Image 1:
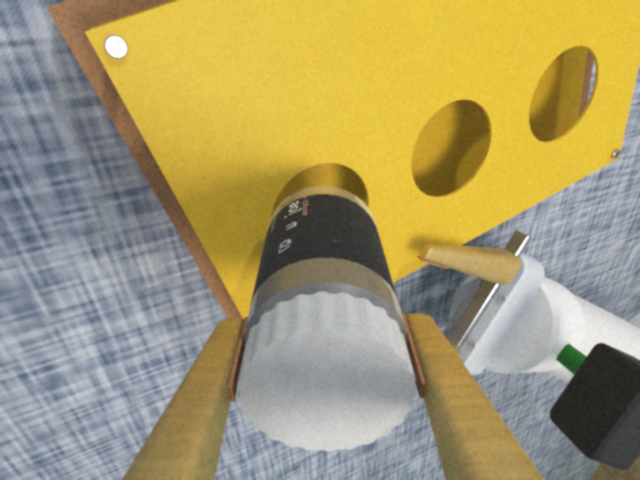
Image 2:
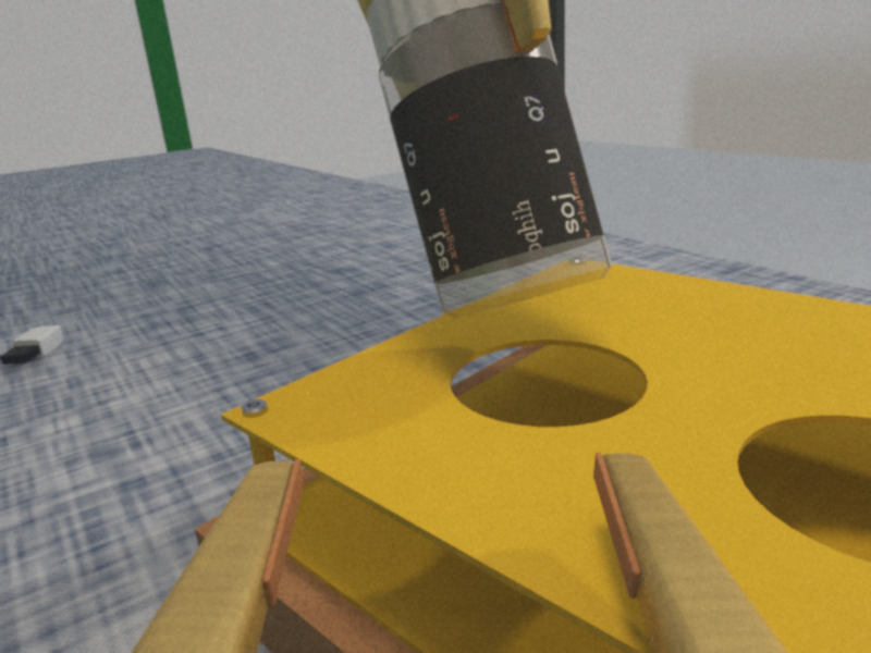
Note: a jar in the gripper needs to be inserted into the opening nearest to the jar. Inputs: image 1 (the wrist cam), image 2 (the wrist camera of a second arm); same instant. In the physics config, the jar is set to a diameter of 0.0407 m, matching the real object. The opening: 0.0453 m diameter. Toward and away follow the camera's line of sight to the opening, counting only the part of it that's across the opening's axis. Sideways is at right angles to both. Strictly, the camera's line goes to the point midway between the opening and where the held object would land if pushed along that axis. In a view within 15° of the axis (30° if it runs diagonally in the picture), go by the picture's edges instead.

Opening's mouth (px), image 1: (322, 215)
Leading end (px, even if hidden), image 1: (322, 234)
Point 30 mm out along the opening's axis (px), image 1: (357, 248)
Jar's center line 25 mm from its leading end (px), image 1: (323, 271)
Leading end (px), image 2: (528, 298)
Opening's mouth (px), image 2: (546, 377)
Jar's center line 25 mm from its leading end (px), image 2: (500, 196)
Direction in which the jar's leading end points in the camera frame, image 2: [0.26, 0.97, 0.00]
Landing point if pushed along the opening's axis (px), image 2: (529, 364)
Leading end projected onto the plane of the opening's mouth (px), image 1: (304, 215)
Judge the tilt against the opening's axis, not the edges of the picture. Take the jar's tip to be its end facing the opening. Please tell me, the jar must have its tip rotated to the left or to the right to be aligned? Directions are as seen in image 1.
To the left.
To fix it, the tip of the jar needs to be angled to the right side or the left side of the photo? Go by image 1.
It needs to be angled to the left side.
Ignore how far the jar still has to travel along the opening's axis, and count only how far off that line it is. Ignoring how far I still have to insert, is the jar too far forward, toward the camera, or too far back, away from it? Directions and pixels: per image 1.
It's too far forward.
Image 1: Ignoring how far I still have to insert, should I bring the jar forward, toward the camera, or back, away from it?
I should bring it back.
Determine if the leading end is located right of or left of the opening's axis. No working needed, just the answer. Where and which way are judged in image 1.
Left
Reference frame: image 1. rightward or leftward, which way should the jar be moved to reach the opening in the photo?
rightward
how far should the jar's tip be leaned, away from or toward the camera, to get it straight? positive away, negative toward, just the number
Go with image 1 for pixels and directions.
-16.3°
